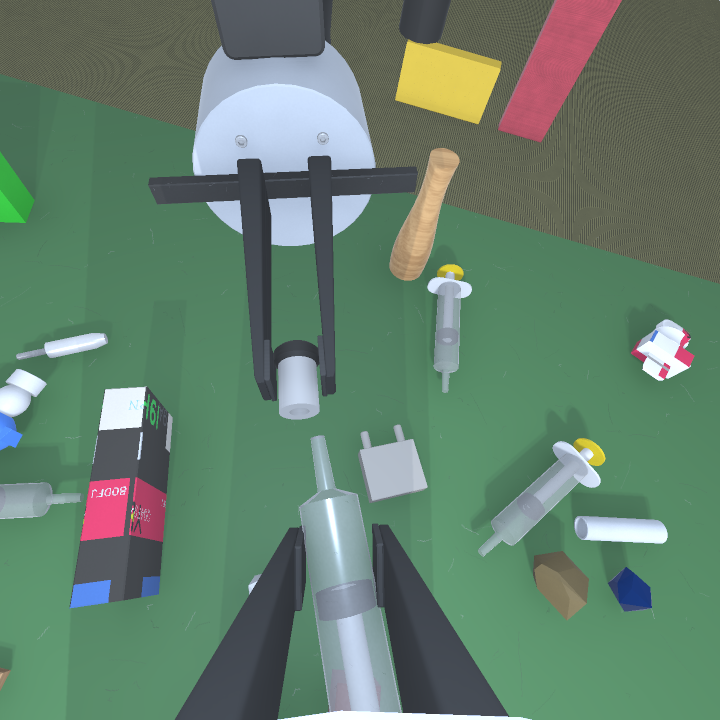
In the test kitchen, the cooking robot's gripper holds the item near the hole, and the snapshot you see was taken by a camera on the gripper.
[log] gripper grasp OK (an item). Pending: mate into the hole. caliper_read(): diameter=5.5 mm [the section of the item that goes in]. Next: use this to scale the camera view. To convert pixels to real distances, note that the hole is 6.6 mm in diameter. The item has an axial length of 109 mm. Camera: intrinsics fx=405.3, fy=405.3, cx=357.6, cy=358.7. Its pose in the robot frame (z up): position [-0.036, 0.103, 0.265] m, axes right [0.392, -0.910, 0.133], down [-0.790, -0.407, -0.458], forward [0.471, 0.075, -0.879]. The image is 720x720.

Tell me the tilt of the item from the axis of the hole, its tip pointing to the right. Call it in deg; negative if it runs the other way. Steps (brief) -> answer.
Tip at (317, 437)
50 mm back along its center line: (348, 615)
If it were straight, that would be at (330, 622)
The difference has a component of 20.0 px to the right
At about 3.78 px/mm, that's 20.0 / 3.78 = 5.3 mm
Its tail end leans asin(5.3 / 50) = 6° that way, so its tip points to the left
Answer: -6
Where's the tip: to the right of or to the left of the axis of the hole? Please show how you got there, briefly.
Tip at (317, 437), hole at (299, 411)
Gap along the axis ≈ 9.7 mm
Pushed straight in, it lands at (315, 409)
Its miss has a component of 16.1 px to the right
Scale that way ≈ 3.05 px/mm
Offset = 16.1 / 3.05 = 5.3 mm
Answer: Right
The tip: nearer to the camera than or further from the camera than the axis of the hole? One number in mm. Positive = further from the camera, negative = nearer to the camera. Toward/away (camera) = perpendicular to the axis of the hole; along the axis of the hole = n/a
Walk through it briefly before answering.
Tip at (317, 437), hole at (299, 411)
Gap along the axis ≈ 9.7 mm
Pushed straight in, it lands at (315, 409)
Its miss has a component of 1.3 px nearer to the camera
Scale that way ≈ 1.19 px/mm
Offset = 1.3 / 1.19 = 1.1 mm
Answer: -1.1
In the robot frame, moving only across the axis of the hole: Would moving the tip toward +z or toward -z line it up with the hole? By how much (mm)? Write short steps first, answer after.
Move to the right ≈ -5.3 mm, along [0.50, -0.87, 0.04]
Move further from the camera ≈ 1.1 mm, along [-0.03, -0.06, -1.00]
z: -5.3 × 0.04 + 1.1 × -1.0 = -1.3 mm
Answer: 1.3 mm -z
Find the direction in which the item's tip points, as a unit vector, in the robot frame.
[0.81, 0.59, 0.07]
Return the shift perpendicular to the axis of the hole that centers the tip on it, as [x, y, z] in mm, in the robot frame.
[-2.7, 4.5, -1.3]
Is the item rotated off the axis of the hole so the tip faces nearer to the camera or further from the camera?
Nearer
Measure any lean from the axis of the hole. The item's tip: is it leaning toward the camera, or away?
toward
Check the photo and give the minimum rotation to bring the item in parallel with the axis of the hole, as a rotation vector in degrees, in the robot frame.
[-4, 6, -6]
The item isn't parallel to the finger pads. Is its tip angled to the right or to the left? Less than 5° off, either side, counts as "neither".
Left
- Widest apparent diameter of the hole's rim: 20 px
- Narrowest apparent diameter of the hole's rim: 8 px
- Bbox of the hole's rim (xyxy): [289, 407, 309, 415]
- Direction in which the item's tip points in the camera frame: [-0.21, -0.91, 0.37]
